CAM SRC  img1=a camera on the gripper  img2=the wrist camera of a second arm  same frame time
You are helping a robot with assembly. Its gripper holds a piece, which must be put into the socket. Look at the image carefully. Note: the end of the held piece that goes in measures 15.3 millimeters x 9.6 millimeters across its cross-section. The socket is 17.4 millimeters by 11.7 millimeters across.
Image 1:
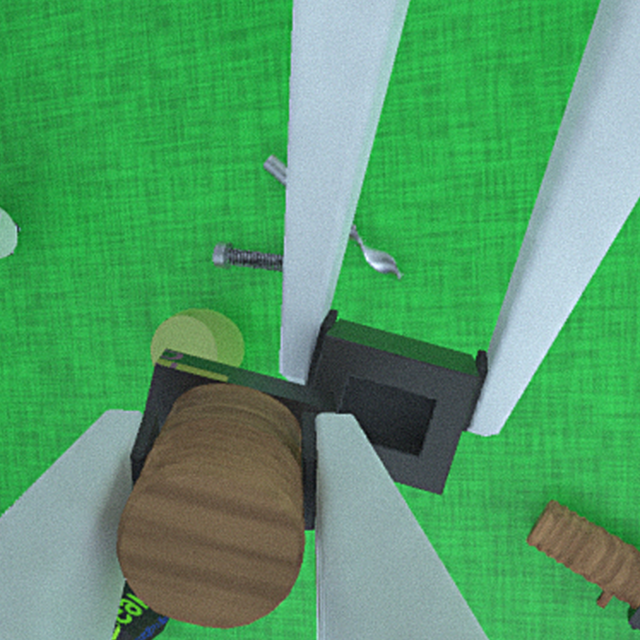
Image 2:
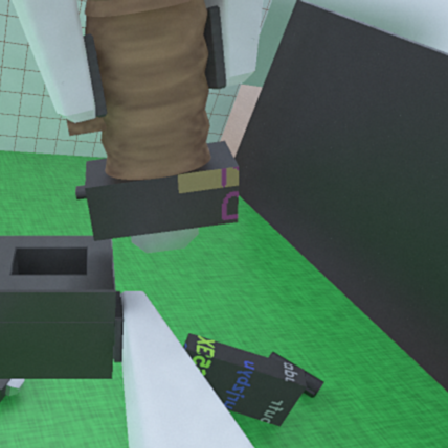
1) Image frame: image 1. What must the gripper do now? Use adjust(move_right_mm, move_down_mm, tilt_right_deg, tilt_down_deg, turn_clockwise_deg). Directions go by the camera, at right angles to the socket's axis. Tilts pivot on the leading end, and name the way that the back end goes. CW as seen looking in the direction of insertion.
adjust(27.5, 3.3, -9, -3, -1)
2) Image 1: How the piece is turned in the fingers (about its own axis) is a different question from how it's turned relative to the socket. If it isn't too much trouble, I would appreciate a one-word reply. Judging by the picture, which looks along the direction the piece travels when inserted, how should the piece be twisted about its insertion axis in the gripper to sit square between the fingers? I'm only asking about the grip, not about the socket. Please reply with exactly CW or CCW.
CCW
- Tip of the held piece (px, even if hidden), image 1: [242, 397]
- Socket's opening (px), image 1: [384, 416]
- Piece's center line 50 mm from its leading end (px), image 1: [223, 487]
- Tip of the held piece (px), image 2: [164, 244]
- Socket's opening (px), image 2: [50, 260]
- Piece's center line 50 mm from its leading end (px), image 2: [144, 15]
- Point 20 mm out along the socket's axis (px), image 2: [46, 182]
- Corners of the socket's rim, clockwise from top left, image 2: [16, 247], [86, 247], [86, 274], [10, 274]
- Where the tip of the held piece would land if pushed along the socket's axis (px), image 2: [163, 252]
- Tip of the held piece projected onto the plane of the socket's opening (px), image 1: [245, 395]
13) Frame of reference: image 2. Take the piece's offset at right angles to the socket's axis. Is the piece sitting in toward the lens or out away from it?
out
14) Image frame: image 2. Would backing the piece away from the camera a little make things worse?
Yes
